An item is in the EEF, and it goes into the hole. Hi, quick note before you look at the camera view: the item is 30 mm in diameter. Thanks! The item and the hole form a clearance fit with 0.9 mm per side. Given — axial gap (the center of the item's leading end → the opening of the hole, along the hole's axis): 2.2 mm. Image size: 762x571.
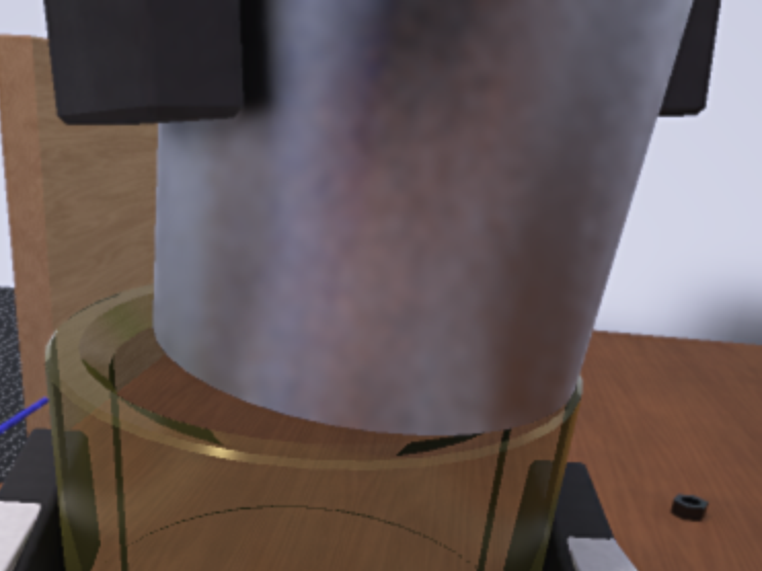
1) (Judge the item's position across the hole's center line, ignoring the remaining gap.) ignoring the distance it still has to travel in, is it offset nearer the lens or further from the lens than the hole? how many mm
nearer the lens, 4.5 mm

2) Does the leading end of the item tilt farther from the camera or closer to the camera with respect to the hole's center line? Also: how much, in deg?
1° farther

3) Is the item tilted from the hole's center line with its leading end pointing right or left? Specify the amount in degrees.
4° left

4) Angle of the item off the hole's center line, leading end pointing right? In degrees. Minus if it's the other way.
-4
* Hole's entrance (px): (315, 342)
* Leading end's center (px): (364, 337)
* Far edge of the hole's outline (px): (324, 285)
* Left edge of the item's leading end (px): (158, 309)
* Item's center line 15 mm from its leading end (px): (401, 112)
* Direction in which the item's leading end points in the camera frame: [-0.12, 0.85, 0.51]
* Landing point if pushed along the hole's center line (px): (362, 366)
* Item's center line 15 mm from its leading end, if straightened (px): (385, 110)
